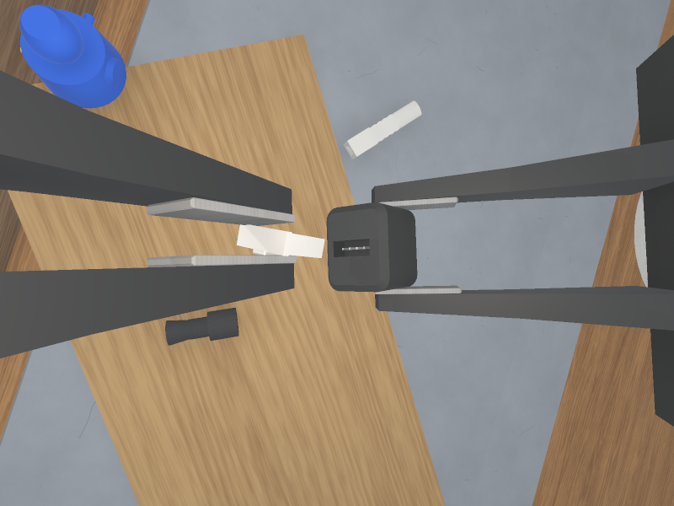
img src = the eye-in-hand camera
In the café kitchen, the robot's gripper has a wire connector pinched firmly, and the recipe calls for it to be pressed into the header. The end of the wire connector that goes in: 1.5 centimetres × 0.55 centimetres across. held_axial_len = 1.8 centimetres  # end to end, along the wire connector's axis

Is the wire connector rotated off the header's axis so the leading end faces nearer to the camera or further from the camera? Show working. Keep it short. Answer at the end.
If it were straight, the wire connector would be seen about 40° from end-on
It's seen about 38° from end-on
Its tail end leans 40 - 38 = 2° nearer to the camera, so its leading end points further from the camera
Final answer: Further

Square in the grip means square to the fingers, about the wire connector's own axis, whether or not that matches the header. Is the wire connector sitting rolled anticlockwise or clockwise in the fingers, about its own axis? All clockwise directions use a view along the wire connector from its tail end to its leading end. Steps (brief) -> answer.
Across its leading end, its midline runs from (301, 253) to (305, 235)
Square in the fingers, that would run from (303, 253) to (303, 235)
So it's rolled about 12° clockwise
Final answer: Clockwise

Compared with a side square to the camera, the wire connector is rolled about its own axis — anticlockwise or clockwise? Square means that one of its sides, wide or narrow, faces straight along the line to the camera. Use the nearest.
Clockwise

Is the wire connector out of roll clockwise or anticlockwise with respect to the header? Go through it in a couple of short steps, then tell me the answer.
Across its leading end, its midline runs from (301, 253) to (305, 235)
Matched to the header, that would run from (303, 253) to (303, 235)
So it's rolled about 12° clockwise
Final answer: Clockwise

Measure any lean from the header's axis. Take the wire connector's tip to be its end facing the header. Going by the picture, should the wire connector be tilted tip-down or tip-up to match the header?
tip-up

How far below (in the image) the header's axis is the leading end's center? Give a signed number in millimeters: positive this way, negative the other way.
-0.7

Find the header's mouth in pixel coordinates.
(350, 248)

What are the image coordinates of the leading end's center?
(303, 244)

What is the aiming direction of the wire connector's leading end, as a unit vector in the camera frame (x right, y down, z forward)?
[0.53, 0.07, 0.85]

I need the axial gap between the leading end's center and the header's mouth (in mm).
26.9 mm

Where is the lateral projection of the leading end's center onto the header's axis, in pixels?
(302, 246)

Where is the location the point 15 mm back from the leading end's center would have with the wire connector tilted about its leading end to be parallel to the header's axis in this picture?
(266, 243)

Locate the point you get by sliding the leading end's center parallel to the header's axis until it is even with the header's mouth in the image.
(352, 246)

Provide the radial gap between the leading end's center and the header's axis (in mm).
0.8 mm
